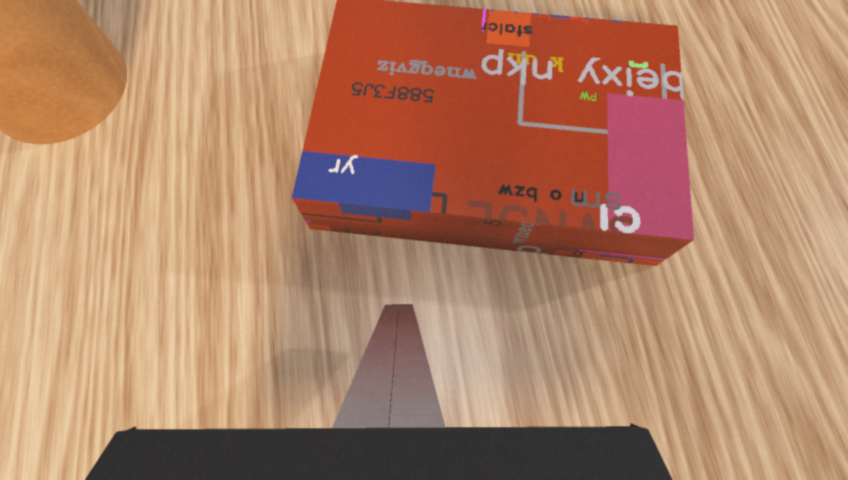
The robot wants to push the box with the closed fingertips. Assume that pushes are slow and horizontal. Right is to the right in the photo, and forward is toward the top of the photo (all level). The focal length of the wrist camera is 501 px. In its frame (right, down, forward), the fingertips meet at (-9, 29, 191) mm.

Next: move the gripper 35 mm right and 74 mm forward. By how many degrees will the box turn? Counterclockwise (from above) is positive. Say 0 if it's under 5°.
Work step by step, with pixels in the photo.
The push goes from (399, 315) to (484, 144).
In the photo, it goes mostly up.
The center of mass is at (492, 127).
The push's line passes through the center of mass.
Pushing up, through the center of mass, slides it with almost no turn.
Answer: 0
